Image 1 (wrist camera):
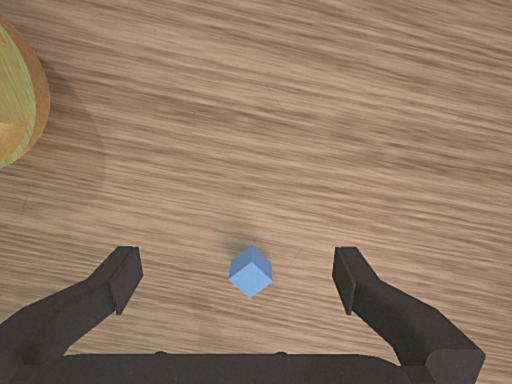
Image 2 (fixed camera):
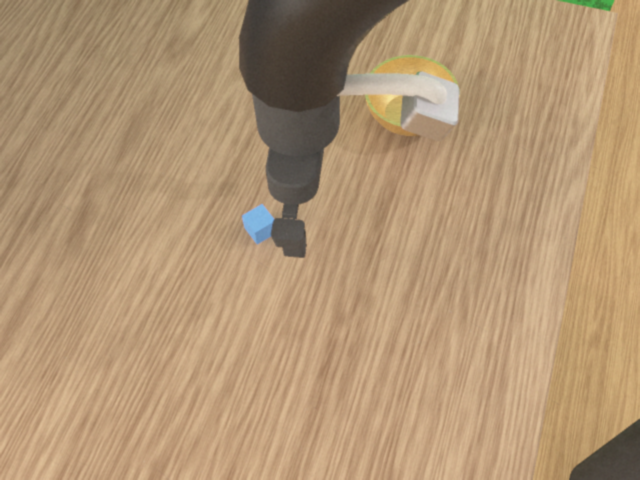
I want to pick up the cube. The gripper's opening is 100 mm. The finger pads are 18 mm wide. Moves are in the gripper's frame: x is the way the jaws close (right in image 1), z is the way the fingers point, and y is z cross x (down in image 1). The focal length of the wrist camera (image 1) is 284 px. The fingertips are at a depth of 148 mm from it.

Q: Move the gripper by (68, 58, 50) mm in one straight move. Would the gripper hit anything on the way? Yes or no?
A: Yes

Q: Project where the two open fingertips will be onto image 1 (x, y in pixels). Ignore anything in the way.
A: (267, 286) and (399, 286)

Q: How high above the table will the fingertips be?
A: 10 mm

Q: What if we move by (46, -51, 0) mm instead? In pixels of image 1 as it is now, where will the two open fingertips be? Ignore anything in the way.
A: (226, 166) and (446, 166)

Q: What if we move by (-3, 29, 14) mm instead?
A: (152, 287) and (317, 288)

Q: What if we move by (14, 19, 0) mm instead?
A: (172, 290) and (355, 290)

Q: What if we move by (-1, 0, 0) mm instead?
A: (139, 261) and (330, 261)
